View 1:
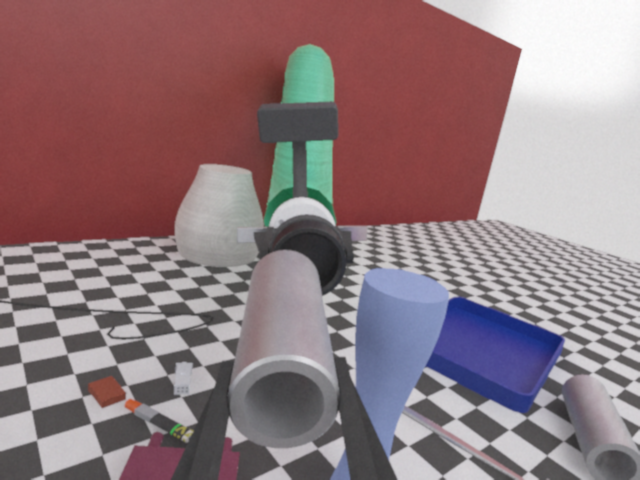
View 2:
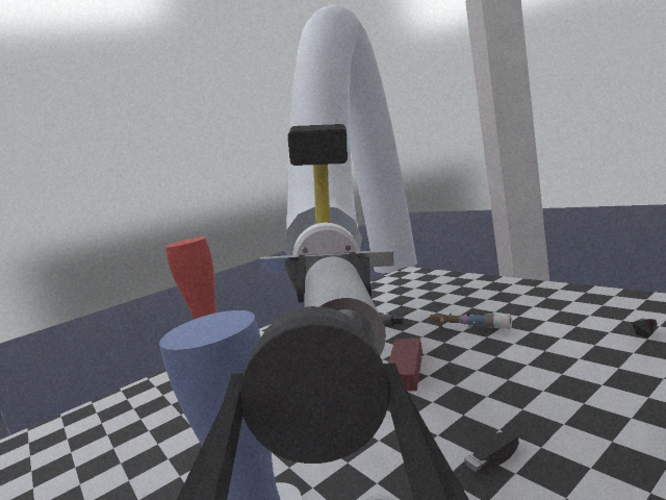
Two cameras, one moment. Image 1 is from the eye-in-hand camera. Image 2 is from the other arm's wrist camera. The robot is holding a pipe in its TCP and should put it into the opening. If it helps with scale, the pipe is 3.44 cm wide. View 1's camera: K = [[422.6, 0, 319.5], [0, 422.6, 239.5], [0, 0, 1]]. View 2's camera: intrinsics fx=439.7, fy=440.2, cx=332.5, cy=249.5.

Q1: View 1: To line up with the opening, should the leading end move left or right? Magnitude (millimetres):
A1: Right, 13.1 mm

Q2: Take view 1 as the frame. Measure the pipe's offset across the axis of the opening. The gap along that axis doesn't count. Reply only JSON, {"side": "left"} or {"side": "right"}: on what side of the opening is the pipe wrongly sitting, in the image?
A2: {"side": "left"}
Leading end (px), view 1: (285,282)
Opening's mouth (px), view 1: (308,264)
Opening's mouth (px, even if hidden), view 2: (314,363)
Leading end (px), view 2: (344,337)
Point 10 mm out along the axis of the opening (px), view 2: (313,352)
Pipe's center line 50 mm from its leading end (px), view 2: (336,303)
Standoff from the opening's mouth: 23.4 mm
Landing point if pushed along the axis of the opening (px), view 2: (350,361)
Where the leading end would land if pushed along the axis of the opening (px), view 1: (285,265)
